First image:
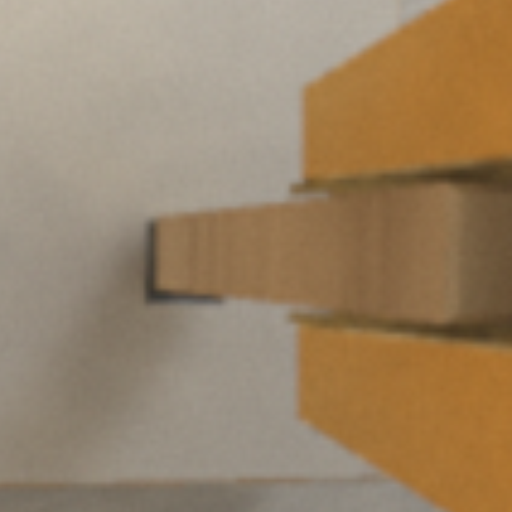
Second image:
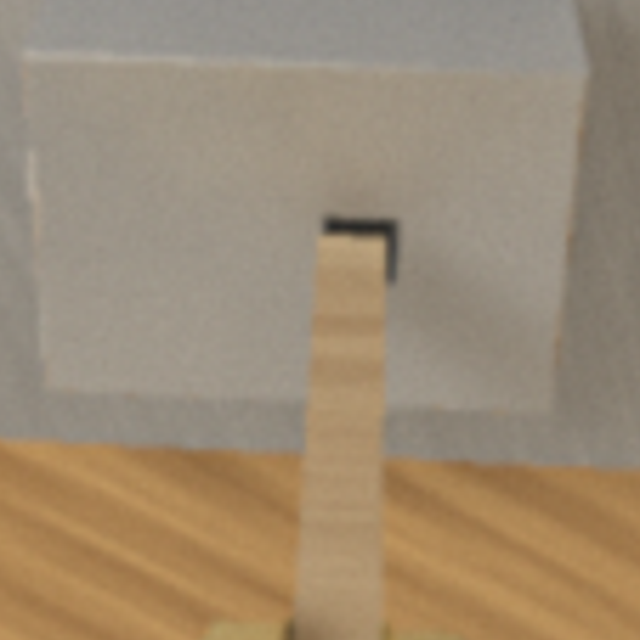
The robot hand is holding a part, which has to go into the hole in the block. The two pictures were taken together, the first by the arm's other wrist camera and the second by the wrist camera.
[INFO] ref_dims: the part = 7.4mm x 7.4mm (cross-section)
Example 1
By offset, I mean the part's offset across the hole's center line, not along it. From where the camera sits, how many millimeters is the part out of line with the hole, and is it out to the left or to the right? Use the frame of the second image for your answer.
1.0 mm, to the left
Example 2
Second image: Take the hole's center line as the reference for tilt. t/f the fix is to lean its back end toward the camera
true
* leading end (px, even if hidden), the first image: x=192, y=252
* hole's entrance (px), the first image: x=185, y=262
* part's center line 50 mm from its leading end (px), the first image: x=378, y=253
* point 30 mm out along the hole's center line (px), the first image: x=337, y=265
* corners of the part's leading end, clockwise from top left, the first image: x=161, y=221, x=225, y=221, x=224, y=284, x=160, y=284
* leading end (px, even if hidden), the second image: x=351, y=258
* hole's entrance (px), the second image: x=360, y=250
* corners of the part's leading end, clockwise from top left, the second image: x=322, y=236, x=381, y=238, x=379, y=280, x=321, y=277
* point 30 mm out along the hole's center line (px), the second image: x=355, y=426
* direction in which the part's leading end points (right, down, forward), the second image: [0.06, -0.62, 0.79]
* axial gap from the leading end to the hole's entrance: 1.7 mm
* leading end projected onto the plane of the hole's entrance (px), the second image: x=351, y=249
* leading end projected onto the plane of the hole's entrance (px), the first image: x=185, y=252
